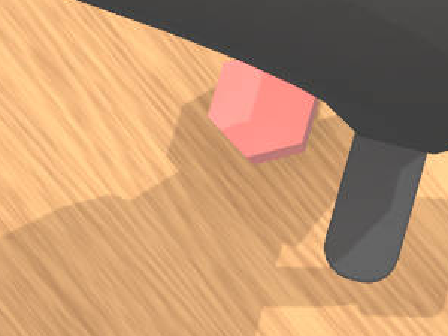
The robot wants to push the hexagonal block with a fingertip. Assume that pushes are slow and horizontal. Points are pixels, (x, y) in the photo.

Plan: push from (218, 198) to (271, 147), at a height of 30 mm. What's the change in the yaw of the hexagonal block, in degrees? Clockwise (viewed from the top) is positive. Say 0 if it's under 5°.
-23
